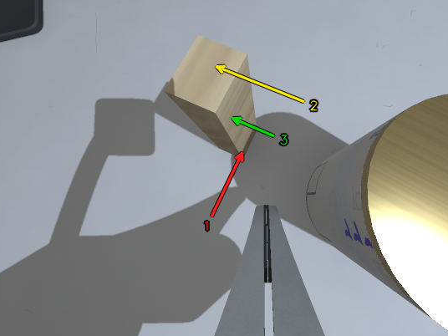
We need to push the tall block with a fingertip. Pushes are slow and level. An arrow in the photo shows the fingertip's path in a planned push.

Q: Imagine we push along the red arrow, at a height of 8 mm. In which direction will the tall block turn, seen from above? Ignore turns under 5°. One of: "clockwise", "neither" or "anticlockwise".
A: anticlockwise

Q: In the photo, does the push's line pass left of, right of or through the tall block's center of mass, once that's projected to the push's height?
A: Right of it

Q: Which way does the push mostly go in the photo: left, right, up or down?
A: up

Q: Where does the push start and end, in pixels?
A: From (211, 215) to (241, 153)
